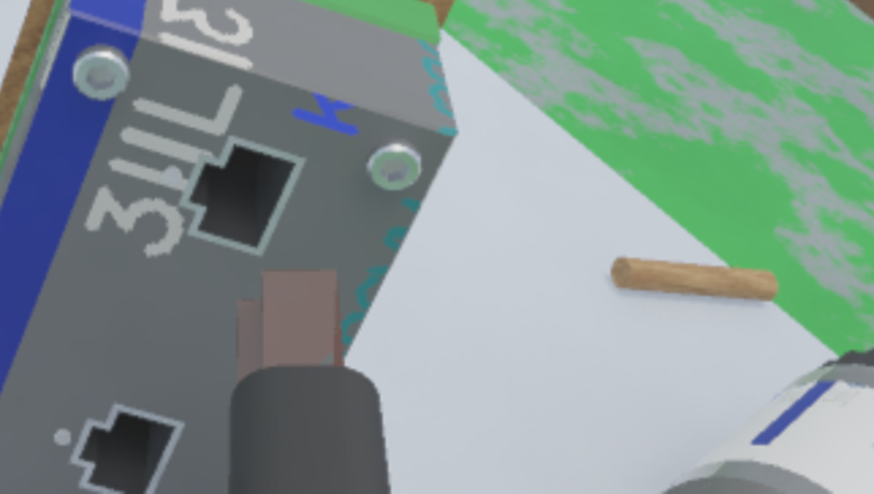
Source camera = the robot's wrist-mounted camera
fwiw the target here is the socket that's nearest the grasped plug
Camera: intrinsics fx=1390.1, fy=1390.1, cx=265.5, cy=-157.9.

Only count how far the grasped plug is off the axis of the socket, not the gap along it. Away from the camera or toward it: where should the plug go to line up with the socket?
Away from it

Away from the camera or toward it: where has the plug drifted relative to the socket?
Toward it

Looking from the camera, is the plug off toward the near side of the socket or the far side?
Near side

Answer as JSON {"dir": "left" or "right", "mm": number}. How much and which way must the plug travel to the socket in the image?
{"dir": "left", "mm": 5}

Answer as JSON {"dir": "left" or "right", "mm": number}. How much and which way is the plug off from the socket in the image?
{"dir": "right", "mm": 5}

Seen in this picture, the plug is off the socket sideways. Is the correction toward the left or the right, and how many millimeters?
Toward the left, 5 mm

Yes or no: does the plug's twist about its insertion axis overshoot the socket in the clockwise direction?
No
